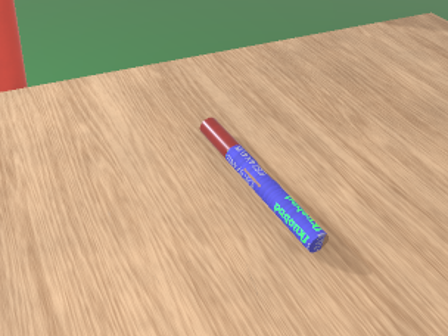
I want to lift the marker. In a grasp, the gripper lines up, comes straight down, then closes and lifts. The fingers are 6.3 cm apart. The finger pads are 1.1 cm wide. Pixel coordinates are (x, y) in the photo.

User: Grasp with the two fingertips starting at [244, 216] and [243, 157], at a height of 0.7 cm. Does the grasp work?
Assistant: No
